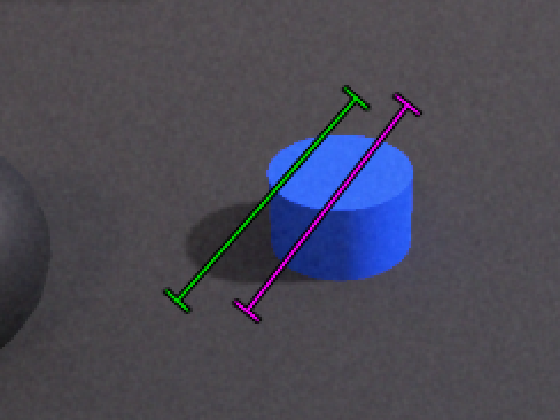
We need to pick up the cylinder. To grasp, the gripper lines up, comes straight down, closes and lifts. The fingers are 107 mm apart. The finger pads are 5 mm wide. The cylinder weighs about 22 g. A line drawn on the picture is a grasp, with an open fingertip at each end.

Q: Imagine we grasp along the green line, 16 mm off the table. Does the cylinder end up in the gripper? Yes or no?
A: No
